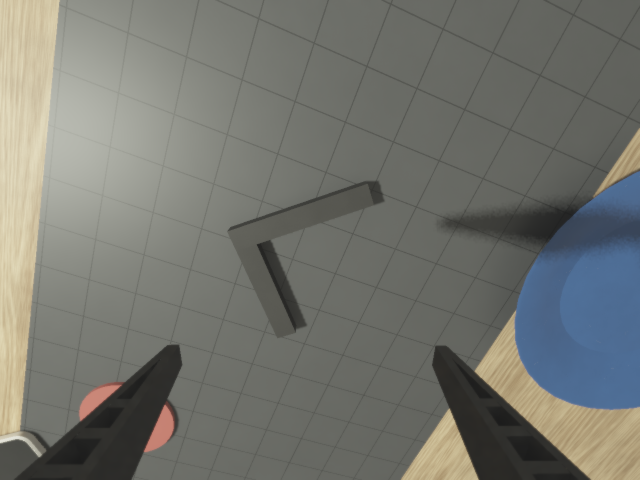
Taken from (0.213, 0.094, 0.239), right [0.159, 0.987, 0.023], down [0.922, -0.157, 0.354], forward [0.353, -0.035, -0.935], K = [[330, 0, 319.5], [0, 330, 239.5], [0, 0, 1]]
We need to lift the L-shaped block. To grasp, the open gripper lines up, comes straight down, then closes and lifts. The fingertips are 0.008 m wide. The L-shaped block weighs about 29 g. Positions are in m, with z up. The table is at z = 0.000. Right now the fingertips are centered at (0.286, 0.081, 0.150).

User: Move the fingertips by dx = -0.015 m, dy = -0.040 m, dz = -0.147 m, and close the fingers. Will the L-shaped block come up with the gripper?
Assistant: No.

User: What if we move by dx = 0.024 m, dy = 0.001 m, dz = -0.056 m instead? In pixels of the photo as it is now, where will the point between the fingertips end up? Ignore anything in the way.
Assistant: (319, 318)

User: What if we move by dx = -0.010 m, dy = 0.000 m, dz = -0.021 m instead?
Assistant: (304, 297)

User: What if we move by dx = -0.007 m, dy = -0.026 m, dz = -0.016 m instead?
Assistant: (238, 321)

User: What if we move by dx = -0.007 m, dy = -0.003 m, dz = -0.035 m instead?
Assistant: (298, 285)
